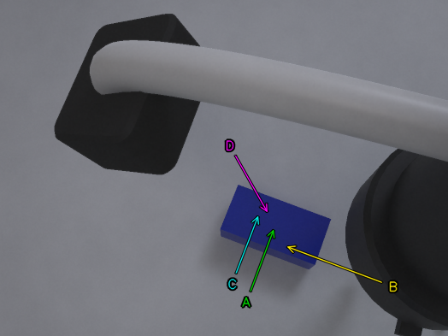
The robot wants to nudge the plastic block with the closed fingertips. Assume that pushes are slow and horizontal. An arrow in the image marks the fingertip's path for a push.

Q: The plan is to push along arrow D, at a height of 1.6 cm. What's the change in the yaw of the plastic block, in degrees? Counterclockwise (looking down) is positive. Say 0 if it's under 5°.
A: 17
